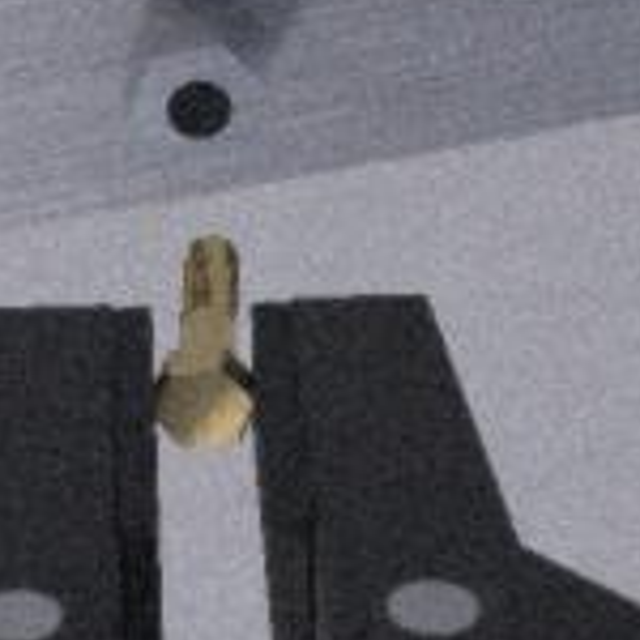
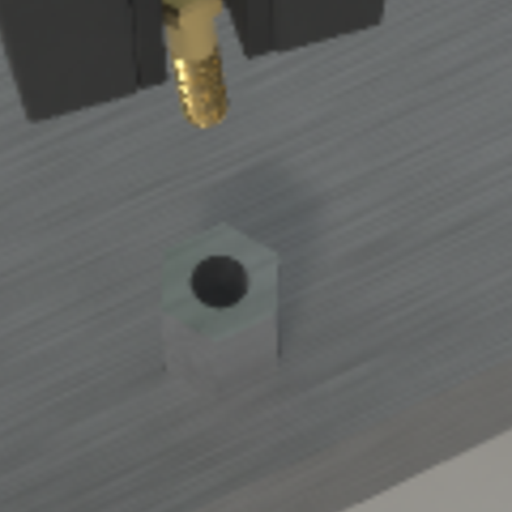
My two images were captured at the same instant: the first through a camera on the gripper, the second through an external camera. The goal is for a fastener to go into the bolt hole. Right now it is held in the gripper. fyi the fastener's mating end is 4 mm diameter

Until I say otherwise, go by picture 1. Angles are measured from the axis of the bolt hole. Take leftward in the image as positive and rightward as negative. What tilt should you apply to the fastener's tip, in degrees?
3°
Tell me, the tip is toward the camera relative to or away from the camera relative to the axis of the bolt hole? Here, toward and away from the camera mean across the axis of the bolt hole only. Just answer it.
Toward
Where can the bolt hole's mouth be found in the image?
(199, 110)
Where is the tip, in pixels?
(211, 258)
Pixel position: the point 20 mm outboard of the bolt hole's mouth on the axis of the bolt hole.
(207, 221)
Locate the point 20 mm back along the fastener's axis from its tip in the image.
(204, 398)
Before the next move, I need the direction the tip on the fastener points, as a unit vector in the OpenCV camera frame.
[0.12, -0.44, 0.89]
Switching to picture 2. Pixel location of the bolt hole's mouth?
(219, 281)
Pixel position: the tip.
(205, 107)
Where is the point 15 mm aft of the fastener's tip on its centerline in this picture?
(188, 16)
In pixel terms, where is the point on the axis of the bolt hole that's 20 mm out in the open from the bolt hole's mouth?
(214, 178)
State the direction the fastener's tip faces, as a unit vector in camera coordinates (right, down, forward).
[0.05, 0.39, 0.92]
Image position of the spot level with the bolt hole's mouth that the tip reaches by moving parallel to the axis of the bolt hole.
(213, 264)
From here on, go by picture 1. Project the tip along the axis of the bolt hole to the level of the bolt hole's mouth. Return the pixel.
(198, 89)
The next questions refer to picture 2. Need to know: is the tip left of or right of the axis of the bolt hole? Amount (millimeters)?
Left, 0.5 mm
